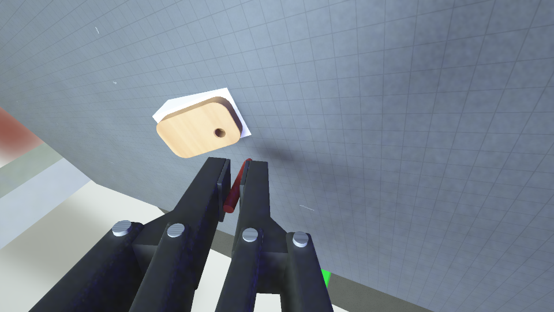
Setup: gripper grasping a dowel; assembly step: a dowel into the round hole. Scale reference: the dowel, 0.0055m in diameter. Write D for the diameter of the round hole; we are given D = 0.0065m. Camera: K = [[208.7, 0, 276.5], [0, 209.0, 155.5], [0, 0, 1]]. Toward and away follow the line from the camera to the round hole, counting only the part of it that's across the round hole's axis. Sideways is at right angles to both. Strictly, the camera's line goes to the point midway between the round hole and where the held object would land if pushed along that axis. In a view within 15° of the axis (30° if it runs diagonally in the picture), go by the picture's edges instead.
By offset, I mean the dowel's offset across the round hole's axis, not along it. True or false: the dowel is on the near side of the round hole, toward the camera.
False
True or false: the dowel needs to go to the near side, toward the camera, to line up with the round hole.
True
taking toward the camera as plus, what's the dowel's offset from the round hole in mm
-4 mm
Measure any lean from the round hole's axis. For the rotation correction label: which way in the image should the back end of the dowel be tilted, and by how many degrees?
Right, 9°
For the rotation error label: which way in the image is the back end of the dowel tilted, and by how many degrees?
Left, 9°
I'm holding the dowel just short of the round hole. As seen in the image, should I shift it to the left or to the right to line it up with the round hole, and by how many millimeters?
To the left, 21 mm
